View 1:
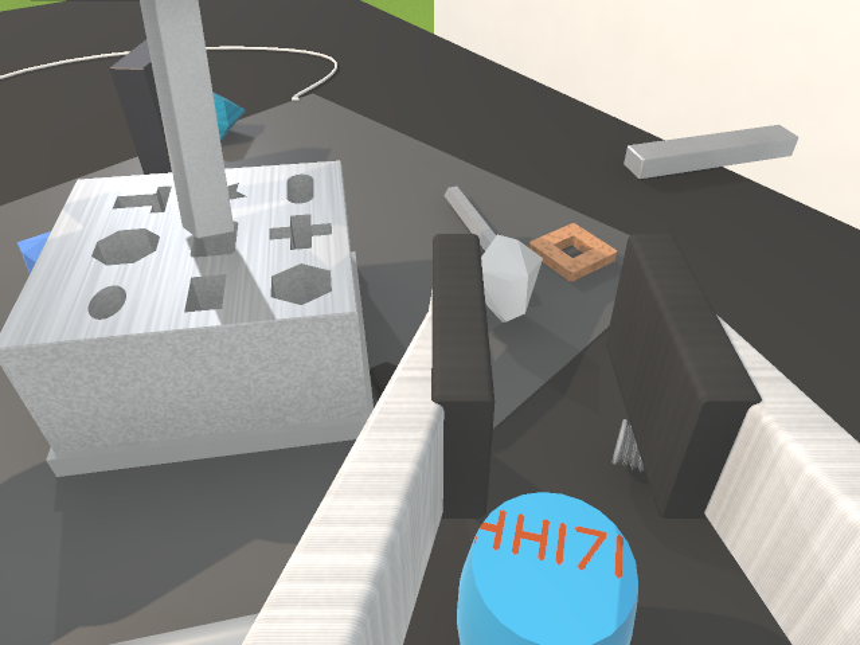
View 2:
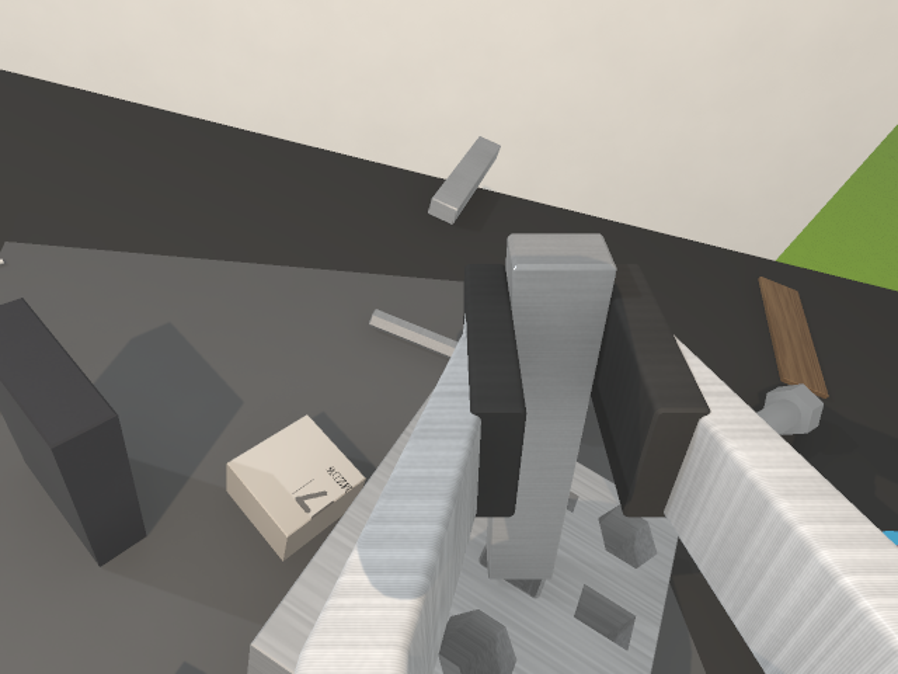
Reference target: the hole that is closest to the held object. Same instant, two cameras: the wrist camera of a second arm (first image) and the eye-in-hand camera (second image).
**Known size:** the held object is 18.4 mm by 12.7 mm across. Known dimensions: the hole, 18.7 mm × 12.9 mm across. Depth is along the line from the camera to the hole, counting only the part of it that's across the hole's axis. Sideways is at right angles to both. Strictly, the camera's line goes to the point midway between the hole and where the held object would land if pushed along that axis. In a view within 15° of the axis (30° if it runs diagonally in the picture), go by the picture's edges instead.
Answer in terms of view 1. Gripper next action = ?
Tilt the held object's tail end 5° to the left and 17° nearer to the camera, pivoting on its tip. Turn it 26° clockwise, as seen from its tail end. Shift the held object 1 mm to the right. Then push it straight in.

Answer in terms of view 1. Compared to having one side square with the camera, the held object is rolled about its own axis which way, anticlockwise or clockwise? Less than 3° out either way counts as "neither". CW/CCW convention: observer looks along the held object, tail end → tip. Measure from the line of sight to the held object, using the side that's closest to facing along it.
anticlockwise

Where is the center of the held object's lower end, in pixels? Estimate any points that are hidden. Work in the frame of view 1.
[208, 231]

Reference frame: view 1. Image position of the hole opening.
[214, 238]

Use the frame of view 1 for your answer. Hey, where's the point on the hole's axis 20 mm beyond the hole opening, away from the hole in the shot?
[201, 187]

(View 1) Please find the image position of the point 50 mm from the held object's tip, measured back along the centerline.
[181, 76]

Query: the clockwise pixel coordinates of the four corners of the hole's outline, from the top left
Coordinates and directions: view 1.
[198, 225], [235, 222], [232, 252], [192, 256]

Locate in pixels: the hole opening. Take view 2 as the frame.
[516, 560]

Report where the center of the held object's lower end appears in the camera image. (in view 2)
[518, 560]

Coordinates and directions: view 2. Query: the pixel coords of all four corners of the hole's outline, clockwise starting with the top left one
[497, 526], [550, 559], [536, 596], [480, 561]

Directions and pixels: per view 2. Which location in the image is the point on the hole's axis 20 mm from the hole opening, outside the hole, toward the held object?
[541, 532]

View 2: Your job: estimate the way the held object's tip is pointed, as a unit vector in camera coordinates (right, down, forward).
[0.00, 0.78, 0.62]

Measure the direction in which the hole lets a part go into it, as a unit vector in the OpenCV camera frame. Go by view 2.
[-0.27, 0.65, 0.71]

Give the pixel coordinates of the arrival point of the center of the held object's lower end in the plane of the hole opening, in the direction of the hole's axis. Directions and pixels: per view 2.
[514, 564]

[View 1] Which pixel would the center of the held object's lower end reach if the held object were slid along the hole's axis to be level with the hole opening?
[210, 238]

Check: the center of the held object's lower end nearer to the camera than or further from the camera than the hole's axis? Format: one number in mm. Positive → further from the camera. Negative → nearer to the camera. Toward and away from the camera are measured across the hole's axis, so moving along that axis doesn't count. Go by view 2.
-1
